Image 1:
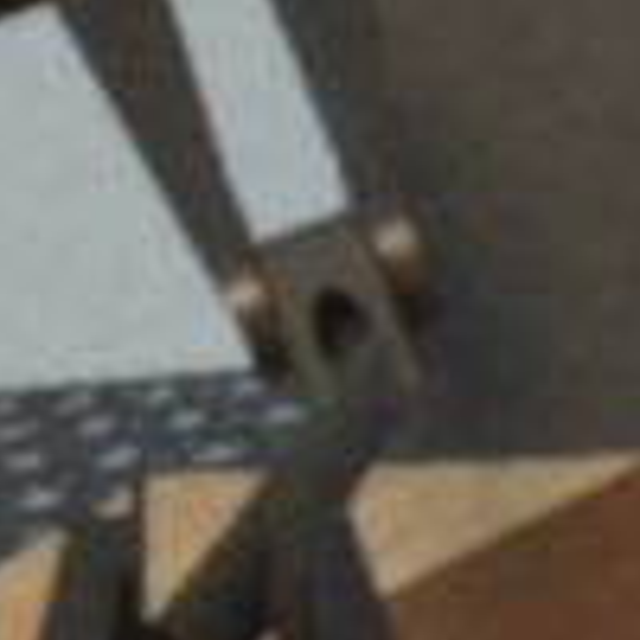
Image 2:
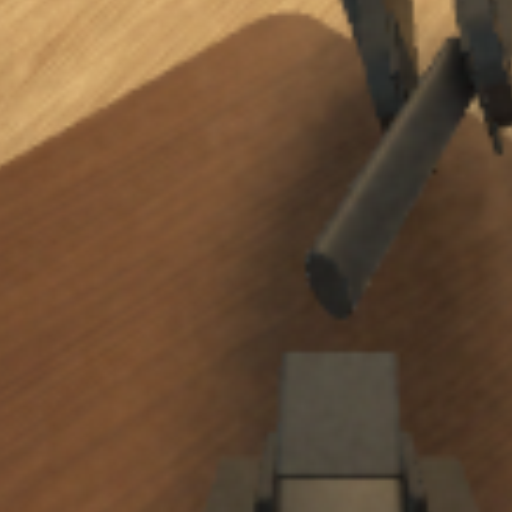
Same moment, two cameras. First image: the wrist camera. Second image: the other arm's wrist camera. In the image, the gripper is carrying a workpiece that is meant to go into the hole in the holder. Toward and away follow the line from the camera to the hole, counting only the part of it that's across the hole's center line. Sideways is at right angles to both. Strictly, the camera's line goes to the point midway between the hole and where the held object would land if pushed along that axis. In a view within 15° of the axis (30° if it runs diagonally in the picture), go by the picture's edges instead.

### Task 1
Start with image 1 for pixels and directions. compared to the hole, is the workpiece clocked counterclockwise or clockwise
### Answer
clockwise
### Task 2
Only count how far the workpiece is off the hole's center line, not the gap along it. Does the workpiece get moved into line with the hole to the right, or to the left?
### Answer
left
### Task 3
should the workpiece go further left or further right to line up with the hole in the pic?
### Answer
further left
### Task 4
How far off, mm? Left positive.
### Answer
-1.3 mm
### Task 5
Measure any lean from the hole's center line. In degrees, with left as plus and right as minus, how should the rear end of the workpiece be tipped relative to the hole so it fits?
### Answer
-23°
